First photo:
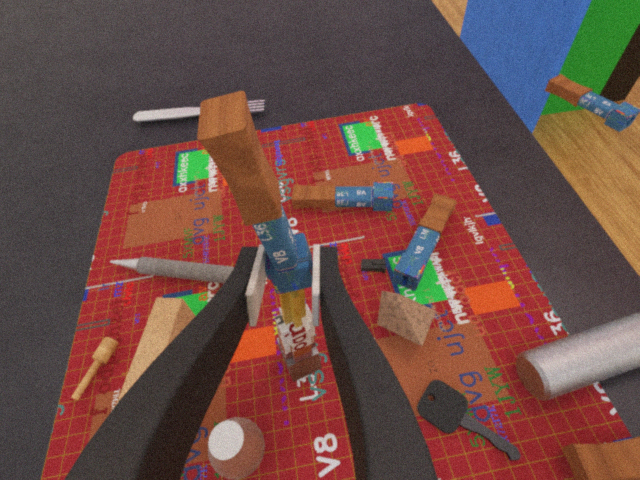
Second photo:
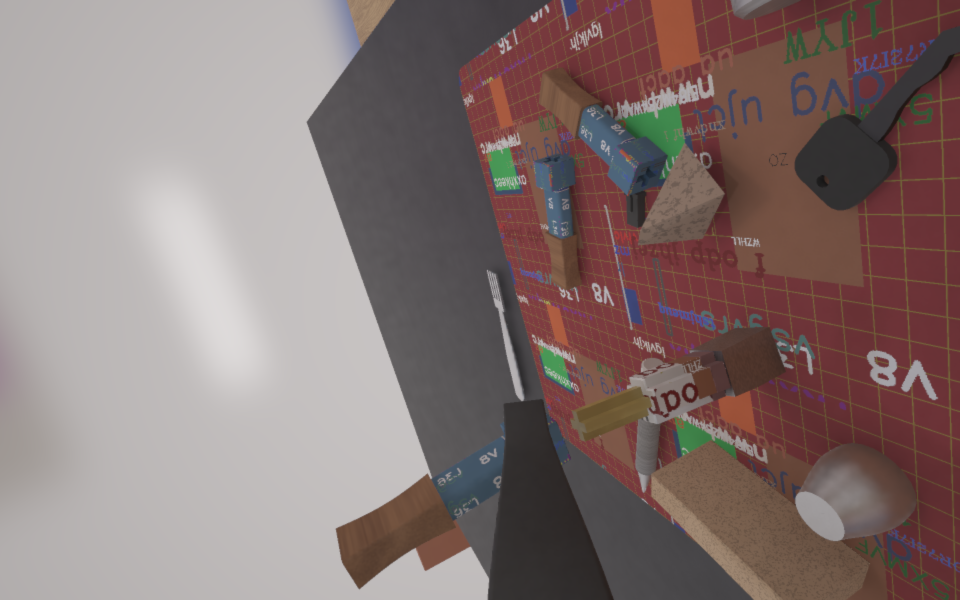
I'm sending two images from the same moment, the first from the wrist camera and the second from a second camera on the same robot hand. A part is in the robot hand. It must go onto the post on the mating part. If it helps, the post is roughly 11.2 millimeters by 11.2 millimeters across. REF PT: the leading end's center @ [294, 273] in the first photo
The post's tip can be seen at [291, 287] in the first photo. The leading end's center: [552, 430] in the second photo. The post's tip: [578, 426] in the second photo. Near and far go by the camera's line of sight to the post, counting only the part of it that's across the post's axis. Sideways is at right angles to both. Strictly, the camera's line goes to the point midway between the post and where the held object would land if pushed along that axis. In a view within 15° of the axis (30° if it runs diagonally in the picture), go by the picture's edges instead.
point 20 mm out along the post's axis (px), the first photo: [288, 260]
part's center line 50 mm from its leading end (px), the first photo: [257, 192]
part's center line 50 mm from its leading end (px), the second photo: [428, 507]
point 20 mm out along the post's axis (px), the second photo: [529, 445]
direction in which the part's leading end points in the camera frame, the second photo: [0.86, -0.45, 0.25]
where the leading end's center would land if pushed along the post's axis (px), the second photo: [577, 420]
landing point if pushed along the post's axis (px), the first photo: [295, 286]

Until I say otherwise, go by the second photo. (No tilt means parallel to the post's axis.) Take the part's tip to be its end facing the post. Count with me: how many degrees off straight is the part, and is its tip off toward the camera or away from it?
6 degrees, toward the camera.

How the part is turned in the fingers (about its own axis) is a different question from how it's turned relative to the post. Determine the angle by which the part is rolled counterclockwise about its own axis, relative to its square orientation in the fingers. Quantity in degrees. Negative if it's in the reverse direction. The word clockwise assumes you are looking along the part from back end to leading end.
8

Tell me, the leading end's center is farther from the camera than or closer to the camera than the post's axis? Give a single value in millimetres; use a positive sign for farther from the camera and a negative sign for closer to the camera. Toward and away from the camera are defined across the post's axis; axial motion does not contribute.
-0.9

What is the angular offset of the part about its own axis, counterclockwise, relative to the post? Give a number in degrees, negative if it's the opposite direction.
-17

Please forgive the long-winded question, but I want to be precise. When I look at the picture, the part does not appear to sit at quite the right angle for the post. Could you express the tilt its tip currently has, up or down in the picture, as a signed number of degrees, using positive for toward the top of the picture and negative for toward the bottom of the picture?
+9°

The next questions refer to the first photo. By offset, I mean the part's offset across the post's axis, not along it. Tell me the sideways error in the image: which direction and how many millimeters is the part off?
Right, 2.0 mm

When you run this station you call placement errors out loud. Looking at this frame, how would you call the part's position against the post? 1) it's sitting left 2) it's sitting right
2
